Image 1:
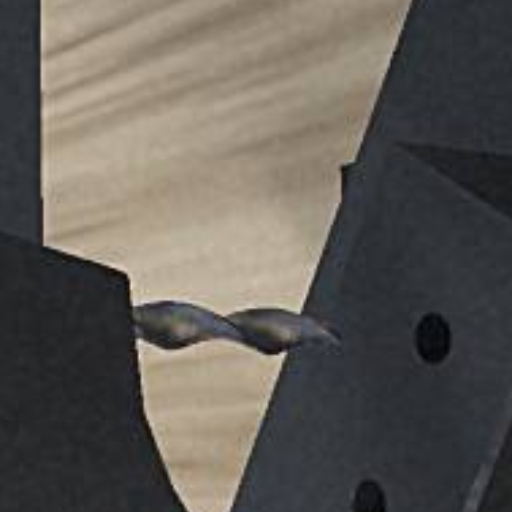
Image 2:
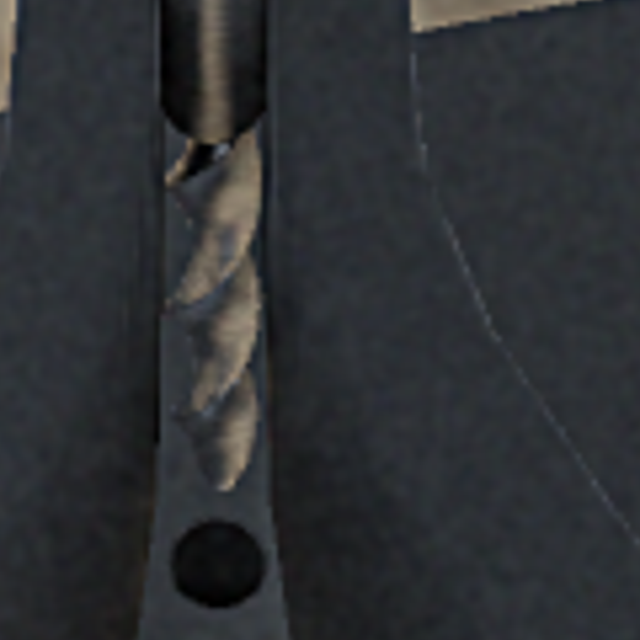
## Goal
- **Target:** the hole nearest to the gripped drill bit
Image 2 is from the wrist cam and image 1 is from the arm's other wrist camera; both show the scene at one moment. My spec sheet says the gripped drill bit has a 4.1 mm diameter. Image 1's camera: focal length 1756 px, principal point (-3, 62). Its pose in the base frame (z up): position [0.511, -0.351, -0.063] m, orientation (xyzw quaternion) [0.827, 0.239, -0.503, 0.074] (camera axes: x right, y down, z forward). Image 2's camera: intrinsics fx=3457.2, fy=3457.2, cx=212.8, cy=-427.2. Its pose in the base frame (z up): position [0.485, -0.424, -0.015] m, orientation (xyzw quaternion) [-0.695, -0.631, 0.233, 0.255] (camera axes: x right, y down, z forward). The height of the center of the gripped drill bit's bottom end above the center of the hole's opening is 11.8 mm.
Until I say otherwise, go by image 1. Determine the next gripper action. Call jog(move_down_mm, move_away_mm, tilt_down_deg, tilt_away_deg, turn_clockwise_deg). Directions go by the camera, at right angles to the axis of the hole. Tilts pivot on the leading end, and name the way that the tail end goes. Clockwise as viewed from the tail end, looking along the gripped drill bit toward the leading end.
jog(-0.2, -0.1, 0, 0, 0)
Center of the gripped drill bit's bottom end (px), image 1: (327, 334)
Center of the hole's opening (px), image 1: (430, 338)
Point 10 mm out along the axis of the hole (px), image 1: (344, 333)
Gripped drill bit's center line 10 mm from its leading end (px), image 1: (234, 329)
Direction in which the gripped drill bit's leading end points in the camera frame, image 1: [0.87, 0.12, 0.48]
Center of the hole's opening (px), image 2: (218, 561)
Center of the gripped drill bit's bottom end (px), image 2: (213, 452)
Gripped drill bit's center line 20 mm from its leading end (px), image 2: (213, 237)
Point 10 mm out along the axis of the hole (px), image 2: (217, 470)
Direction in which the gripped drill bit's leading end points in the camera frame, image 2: [0.00, 0.65, 0.76]
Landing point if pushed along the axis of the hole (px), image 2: (213, 561)
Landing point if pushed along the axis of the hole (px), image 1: (429, 340)
